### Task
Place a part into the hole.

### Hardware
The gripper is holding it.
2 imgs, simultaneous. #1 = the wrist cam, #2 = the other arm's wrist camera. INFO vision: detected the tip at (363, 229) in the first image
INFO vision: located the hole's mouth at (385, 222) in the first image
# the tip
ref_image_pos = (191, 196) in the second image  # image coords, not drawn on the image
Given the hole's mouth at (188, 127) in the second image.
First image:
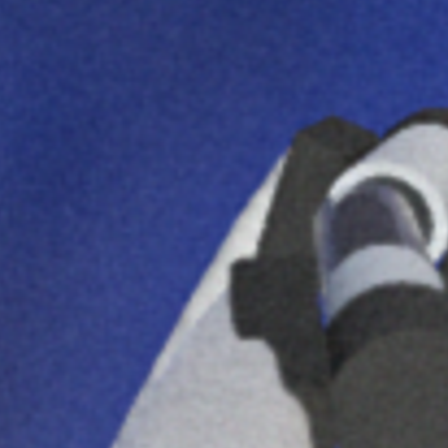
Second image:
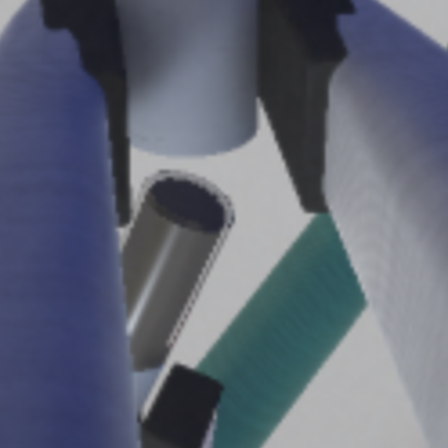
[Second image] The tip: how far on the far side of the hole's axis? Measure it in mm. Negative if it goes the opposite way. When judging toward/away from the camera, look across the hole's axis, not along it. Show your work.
The second image: tip at (191, 196), hole at (188, 127)
The first image: tip at (363, 229), hole at (385, 222)
Let g be the gap along the axis, d the offset away from the second image's camera, and s the offset to the right in the second image
s ≈ 0.3 mm
In the second image it looks 10.2 mm out along the axis: 0.91 g - 0.41 d = 10.2
In the first image it looks 2.8 mm out along the axis: 0.39 g - 0.81 d + 0.44 s = 2.8
Solving: g = 12.4 mm, d = 2.7 mm
=> 2.7
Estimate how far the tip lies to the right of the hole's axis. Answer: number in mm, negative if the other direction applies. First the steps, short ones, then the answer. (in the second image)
Tip at (191, 196), hole at (188, 127)
Gap along the axis ≈ 12.4 mm
Pushed straight in, it lands at (190, 119)
Its miss has a component of 1.9 px to the right
Scale that way ≈ 7.06 px/mm
Offset = 1.9 / 7.06 = 0.3 mm
=> 0.3
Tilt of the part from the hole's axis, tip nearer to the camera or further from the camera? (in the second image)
Nearer
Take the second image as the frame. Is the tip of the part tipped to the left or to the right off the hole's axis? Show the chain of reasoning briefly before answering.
Tip at (191, 196)
20 mm back along its center line: (146, 295)
If it were straight, that would be at (192, 308)
The difference has a component of 46.7 px to the left
At about 6.42 px/mm, that's 46.7 / 6.42 = 7.3 mm
Its rear end leans asin(7.3 / 20) = 21° that way, so its tip points to the right
=> Right
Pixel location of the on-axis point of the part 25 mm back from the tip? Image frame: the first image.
(380, 289)
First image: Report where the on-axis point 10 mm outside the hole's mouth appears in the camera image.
(366, 241)
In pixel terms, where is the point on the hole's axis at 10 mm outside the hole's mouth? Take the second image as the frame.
(189, 190)
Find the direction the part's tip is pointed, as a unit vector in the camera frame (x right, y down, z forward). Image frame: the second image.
[0.33, -0.88, -0.34]
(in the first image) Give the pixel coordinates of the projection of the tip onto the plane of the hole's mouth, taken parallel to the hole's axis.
(387, 206)
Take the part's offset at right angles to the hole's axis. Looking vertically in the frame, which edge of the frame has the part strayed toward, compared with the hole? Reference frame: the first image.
The top edge
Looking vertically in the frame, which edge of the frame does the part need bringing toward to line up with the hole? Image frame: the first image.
The bottom edge
